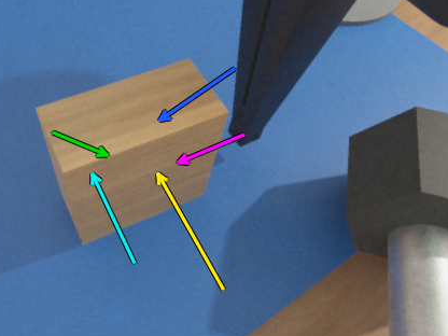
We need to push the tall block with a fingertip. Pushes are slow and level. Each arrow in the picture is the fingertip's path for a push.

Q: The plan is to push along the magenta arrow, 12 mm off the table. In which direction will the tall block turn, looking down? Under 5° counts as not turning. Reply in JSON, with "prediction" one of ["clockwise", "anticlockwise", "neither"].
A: {"prediction": "neither"}
